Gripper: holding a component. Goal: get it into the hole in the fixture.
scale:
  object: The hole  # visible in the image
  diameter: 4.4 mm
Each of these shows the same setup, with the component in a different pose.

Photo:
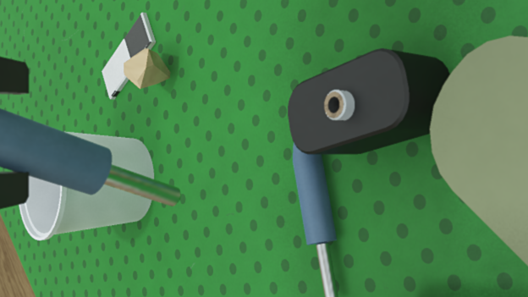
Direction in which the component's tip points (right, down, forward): [0.69, 0.34, 0.64]

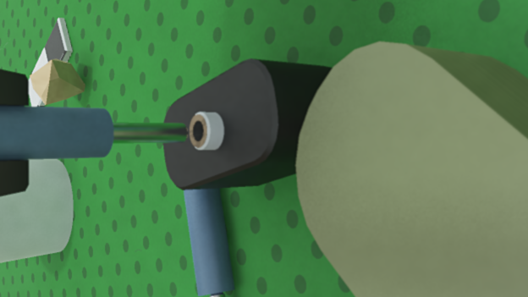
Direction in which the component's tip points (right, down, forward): [0.73, 0.00, 0.68]

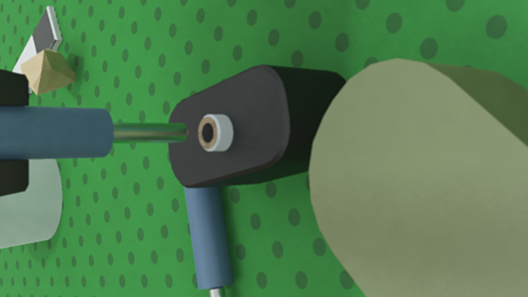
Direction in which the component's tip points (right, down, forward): [0.73, 0.00, 0.68]

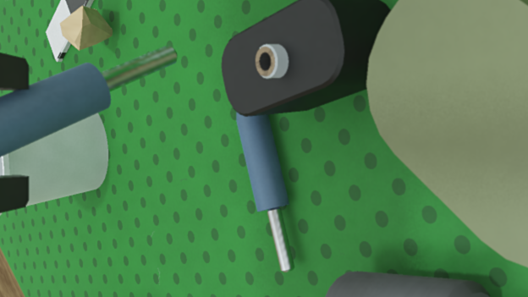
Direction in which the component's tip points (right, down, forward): [0.67, -0.41, 0.62]

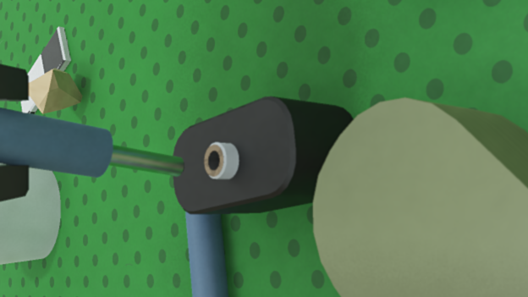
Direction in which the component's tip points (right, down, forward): [0.71, 0.18, 0.68]

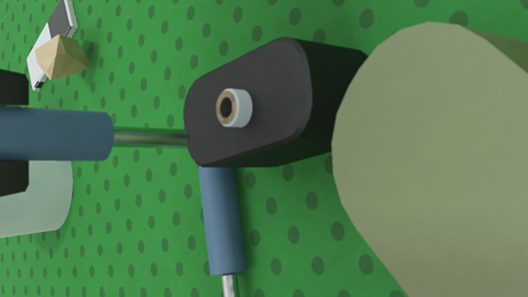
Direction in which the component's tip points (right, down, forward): [0.74, 0.03, 0.67]

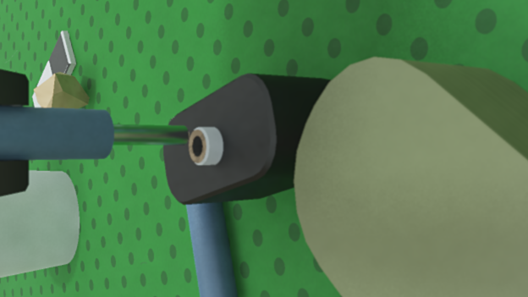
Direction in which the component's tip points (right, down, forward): [0.74, 0.01, 0.67]

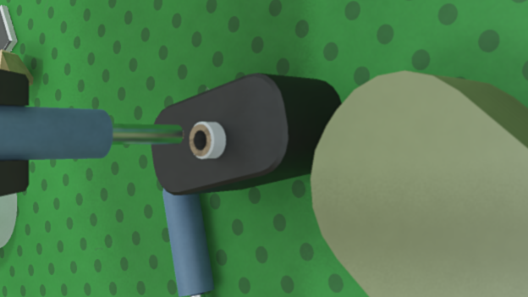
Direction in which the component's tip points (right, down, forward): [0.70, 0.01, 0.72]
